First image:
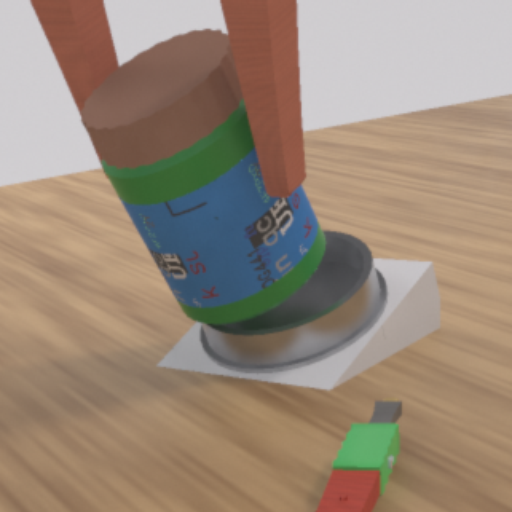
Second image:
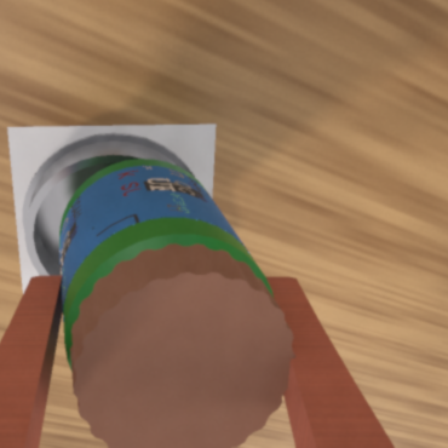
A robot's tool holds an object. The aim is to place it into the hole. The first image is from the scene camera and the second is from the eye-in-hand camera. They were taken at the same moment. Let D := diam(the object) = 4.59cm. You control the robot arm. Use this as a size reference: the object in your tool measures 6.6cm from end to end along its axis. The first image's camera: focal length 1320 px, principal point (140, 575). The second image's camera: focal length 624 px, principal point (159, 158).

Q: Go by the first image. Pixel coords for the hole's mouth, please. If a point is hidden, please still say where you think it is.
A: (282, 281)

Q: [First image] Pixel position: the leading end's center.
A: (254, 276)

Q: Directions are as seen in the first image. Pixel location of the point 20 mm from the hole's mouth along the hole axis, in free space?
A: (265, 221)

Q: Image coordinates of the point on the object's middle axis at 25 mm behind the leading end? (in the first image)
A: (218, 206)

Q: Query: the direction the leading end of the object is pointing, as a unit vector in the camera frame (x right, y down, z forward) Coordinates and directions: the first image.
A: [0.45, 0.65, 0.61]

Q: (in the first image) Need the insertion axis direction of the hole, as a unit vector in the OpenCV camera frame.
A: [0.32, 0.70, 0.63]

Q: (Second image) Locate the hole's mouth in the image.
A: (114, 236)

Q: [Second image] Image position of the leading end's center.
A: (139, 231)

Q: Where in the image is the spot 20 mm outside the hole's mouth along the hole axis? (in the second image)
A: (114, 274)

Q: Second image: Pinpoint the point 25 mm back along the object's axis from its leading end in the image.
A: (153, 272)

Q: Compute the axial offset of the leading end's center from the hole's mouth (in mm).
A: 3.2 mm

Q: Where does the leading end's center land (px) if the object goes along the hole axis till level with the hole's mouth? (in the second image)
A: (138, 226)

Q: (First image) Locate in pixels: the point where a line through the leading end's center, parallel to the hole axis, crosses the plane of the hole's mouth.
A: (257, 285)

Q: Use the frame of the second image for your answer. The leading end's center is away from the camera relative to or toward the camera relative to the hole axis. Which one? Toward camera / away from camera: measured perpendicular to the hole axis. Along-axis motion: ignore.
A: toward

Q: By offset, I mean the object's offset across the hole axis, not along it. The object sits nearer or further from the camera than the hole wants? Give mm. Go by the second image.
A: Nearer, 3.1 mm.

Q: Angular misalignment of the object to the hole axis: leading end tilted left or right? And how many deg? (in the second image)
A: left, 6°

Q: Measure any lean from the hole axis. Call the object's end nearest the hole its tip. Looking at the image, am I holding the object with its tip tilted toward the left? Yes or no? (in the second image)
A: Yes

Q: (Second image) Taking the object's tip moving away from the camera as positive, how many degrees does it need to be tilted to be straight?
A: -6°

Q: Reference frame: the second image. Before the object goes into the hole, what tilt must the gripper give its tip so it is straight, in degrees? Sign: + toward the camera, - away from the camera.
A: +6°

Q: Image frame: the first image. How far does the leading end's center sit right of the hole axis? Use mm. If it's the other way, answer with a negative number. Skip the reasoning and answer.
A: -7.5

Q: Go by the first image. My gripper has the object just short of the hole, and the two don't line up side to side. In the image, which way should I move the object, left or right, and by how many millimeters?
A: Right, 7.5 mm

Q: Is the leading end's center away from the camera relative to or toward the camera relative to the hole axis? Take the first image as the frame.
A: away
